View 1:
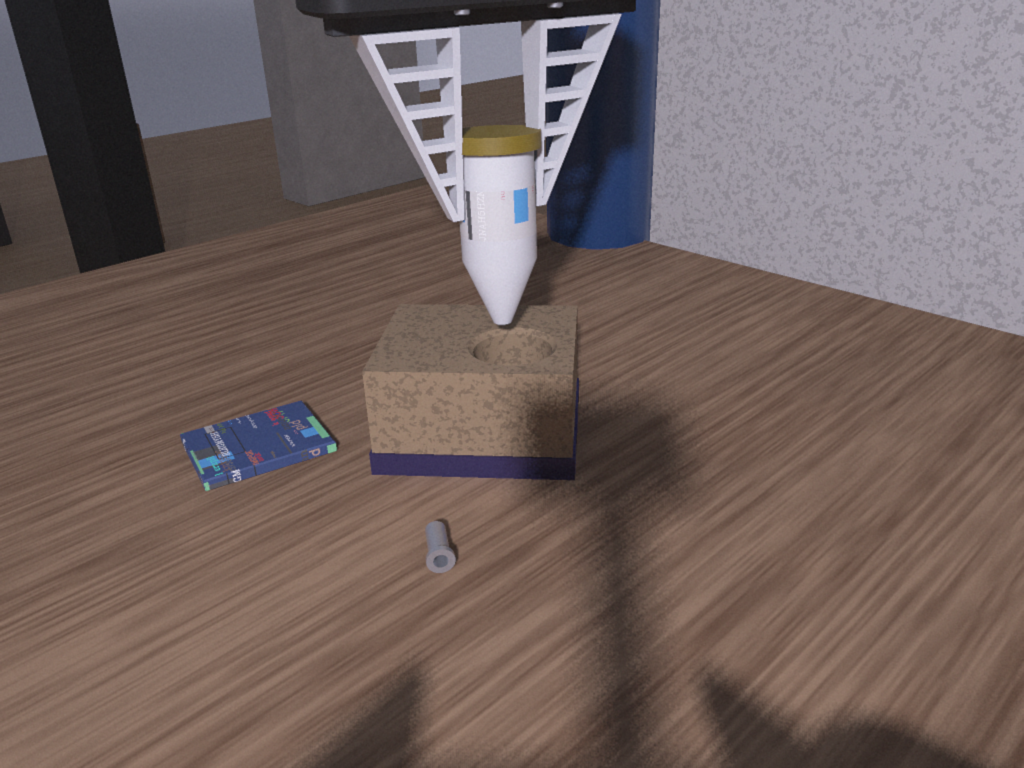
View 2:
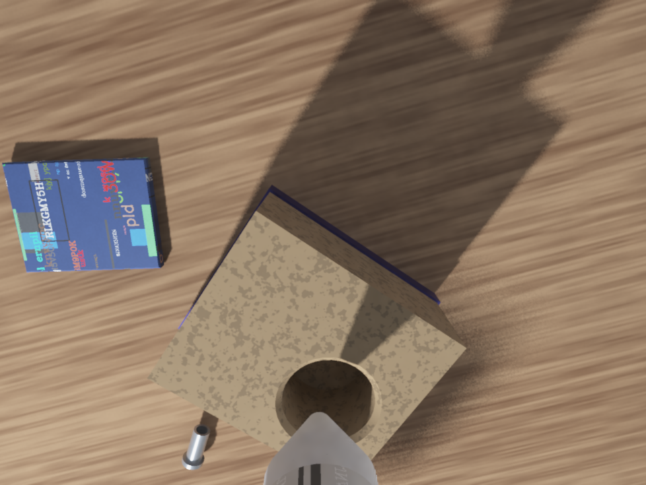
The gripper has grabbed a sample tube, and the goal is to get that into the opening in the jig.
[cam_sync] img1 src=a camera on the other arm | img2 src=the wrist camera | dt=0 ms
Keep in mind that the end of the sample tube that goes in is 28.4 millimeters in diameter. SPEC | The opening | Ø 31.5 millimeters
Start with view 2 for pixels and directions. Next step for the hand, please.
Tilt the sample tube's rear end 3° away from the viewer, pivoting on its leading end. Move the sample tube 3 mm to the right and 2 mm away from the viewer. Then slide it straight in.
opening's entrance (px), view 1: (512, 345)
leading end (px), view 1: (502, 321)
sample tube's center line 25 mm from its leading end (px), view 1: (499, 259)
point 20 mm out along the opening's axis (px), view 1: (511, 298)
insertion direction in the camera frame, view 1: [0.03, 0.89, 0.46]
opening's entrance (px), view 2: (328, 405)
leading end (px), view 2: (318, 422)
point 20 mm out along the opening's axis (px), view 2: (329, 448)
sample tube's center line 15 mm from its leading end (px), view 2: (319, 456)
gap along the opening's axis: 11 mm
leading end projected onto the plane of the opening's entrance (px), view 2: (319, 401)
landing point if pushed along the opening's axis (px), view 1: (503, 345)
